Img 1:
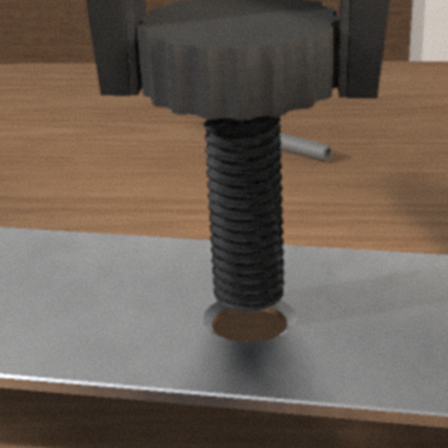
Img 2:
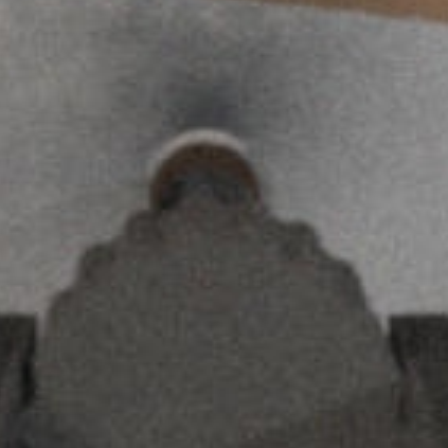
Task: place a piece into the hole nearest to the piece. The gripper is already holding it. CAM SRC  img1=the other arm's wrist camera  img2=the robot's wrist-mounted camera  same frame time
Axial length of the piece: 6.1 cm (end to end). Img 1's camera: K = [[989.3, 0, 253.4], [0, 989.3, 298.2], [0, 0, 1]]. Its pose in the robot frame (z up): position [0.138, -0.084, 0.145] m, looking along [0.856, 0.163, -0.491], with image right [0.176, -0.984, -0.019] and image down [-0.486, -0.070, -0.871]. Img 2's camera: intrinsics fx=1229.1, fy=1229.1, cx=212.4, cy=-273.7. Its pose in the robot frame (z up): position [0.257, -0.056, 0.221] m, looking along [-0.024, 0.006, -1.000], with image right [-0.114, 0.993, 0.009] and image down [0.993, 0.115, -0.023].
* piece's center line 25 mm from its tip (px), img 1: [245, 191]
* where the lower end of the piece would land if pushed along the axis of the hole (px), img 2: [205, 207]
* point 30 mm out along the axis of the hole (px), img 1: [246, 192]
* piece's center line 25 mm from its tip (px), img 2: [208, 289]
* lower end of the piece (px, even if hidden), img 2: [205, 220]
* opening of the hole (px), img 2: [204, 199]

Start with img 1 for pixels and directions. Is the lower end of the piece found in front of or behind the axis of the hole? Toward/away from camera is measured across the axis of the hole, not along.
behind

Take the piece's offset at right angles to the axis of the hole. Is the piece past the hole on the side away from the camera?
Yes
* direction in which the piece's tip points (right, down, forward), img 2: [-0.02, 0.05, 1.00]

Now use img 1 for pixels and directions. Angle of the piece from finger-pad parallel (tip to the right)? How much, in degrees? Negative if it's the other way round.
1
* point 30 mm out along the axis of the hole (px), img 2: [205, 285]

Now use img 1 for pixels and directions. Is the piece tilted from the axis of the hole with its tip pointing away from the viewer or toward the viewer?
away
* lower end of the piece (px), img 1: [249, 294]
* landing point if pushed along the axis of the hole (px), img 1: [249, 314]
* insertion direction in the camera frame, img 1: [0.02, 0.87, 0.49]
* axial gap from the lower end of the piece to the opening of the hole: 5.1 mm

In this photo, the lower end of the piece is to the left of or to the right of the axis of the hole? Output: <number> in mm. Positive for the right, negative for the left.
0.0
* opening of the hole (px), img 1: [249, 317]
